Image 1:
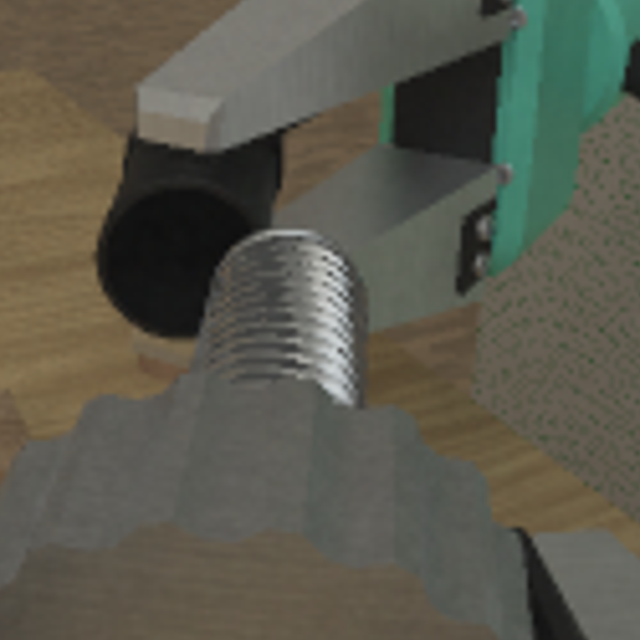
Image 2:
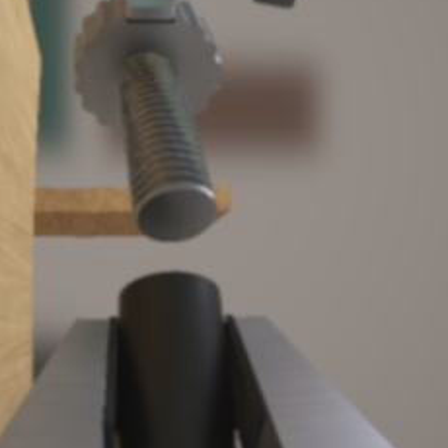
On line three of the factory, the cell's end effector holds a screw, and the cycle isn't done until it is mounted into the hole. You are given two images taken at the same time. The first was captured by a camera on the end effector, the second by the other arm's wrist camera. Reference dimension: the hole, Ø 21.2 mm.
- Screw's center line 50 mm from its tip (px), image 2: (152, 95)
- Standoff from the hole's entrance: 1.26 cm

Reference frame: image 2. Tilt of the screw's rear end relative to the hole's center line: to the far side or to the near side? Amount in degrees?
Far side, 2°

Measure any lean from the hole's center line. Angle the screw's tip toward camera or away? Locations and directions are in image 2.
away
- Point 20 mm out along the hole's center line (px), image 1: (169, 322)
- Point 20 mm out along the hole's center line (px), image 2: (165, 230)
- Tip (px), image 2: (176, 217)
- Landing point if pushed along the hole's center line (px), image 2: (180, 263)
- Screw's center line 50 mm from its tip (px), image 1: (255, 539)
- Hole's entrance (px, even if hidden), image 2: (169, 297)

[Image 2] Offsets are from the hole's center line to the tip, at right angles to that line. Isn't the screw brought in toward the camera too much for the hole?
Yes

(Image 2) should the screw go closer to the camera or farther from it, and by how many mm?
farther from the camera, 14.2 mm
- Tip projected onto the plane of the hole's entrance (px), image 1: (289, 259)
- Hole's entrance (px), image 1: (182, 262)
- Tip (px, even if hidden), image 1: (289, 295)
